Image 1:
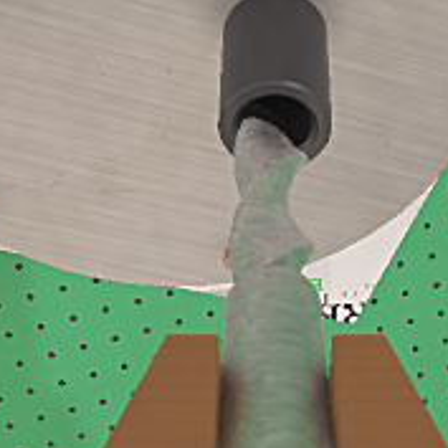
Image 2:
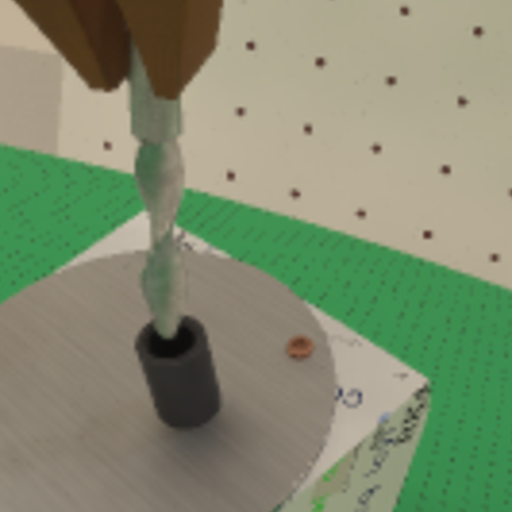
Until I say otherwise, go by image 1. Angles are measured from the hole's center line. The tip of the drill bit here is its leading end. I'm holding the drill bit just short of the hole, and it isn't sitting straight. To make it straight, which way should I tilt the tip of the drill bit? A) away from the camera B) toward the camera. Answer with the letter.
B
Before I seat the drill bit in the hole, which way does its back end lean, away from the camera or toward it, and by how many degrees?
Toward the camera, by 18 degrees.
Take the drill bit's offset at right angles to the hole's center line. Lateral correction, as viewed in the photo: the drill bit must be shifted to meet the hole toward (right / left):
Right
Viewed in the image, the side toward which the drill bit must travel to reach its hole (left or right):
Right
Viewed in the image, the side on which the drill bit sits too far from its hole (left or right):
Left
